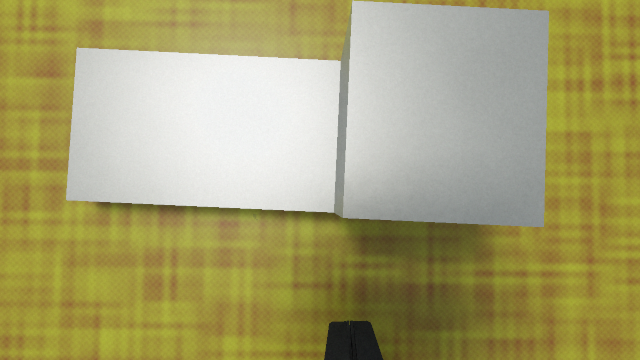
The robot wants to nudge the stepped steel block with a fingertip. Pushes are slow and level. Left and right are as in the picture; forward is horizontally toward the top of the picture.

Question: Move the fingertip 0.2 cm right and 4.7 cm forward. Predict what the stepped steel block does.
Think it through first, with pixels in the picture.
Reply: The push goes from (349, 324) to (356, 168).
In the picture, it goes mostly up.
The center of mass is at (337, 133).
The push's line passes right of the center of mass.
Pushing up, right of the center of mass, turns it counterclockwise.
Answer: It slides, and turns counterclockwise by about 5° (seen from above).

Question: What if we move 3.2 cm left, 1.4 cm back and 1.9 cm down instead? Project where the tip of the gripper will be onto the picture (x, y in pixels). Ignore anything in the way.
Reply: (249, 352)

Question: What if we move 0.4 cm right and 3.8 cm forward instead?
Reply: (362, 199)

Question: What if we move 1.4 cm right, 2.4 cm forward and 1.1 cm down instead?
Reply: (390, 241)
